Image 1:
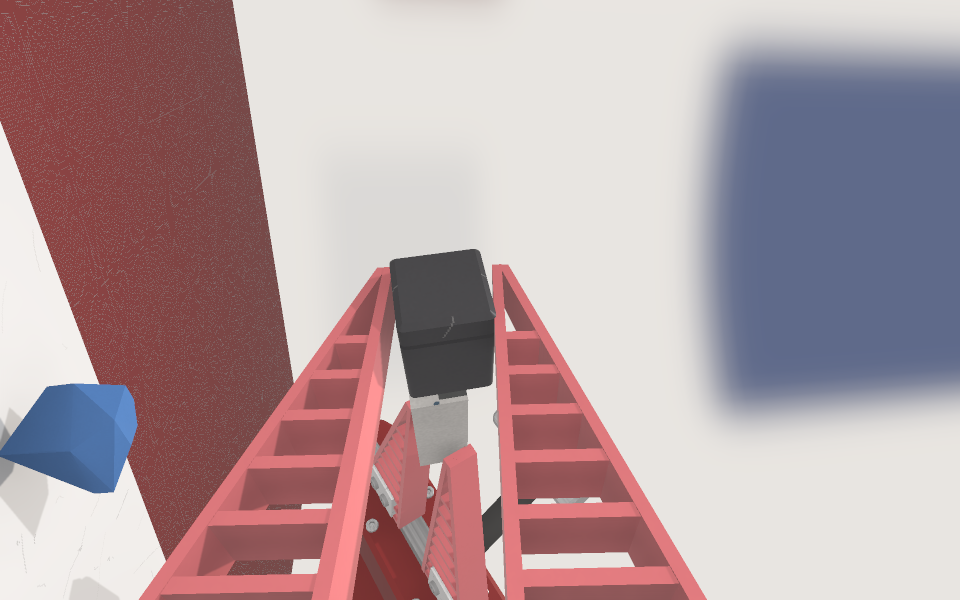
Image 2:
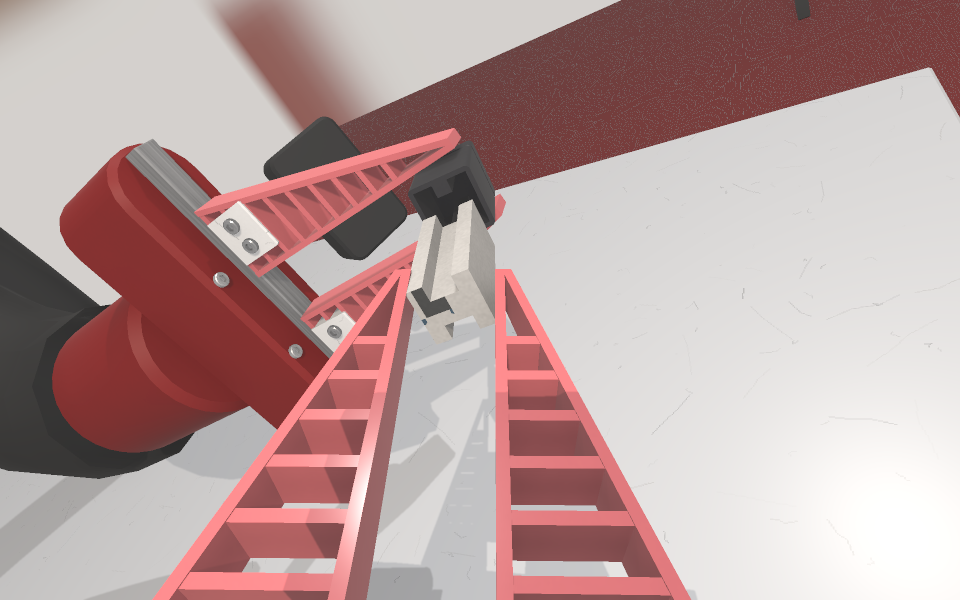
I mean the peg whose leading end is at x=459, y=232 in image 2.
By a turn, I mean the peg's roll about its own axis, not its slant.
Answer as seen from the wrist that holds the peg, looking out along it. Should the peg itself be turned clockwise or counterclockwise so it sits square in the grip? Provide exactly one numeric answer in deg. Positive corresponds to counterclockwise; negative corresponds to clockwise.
-24
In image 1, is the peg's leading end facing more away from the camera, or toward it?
Toward
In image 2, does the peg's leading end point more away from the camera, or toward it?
Away
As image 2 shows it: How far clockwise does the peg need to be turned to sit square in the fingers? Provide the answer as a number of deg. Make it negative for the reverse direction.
+24
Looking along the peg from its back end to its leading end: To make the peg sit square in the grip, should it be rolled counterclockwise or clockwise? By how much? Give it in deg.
Clockwise, 24°
